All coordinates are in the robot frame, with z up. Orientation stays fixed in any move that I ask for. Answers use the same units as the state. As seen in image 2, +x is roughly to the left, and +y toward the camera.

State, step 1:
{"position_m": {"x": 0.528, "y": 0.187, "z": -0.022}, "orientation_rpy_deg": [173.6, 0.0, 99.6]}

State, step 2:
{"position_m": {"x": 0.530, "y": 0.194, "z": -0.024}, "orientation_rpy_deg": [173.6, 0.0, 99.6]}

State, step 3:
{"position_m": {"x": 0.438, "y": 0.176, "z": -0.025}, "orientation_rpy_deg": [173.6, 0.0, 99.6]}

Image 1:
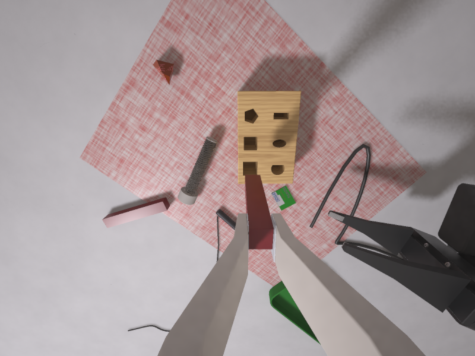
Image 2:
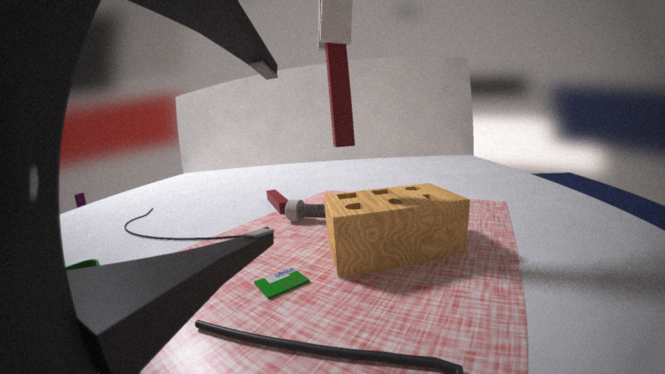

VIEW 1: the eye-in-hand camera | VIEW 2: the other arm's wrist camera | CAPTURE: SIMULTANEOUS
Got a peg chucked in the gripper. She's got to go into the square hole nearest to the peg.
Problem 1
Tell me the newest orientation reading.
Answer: [173.6, 0.0, 99.6]

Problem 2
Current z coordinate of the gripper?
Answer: -0.025

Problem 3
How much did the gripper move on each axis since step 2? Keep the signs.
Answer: {"x": -0.092, "y": -0.018, "z": -0.001}

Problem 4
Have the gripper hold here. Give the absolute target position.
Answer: {"x": 0.438, "y": 0.176, "z": -0.025}
